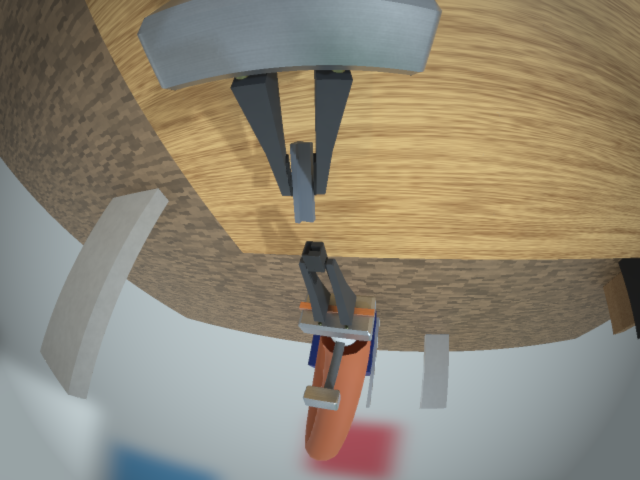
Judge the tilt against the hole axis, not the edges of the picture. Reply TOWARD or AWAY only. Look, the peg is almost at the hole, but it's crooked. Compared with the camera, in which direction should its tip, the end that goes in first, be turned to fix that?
AWAY
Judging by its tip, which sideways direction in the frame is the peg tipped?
Left
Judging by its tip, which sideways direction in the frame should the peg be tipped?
Right
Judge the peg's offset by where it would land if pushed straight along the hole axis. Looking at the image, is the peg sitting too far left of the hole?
No
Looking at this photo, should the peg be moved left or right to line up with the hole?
It should be moved left.
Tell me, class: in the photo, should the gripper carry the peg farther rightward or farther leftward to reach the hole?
It should carry it farther leftward.
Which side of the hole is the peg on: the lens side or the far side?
the far side
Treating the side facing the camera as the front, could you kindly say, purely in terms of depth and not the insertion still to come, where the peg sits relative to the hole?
Behind it
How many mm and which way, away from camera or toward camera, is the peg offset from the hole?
5 mm away from the camera.
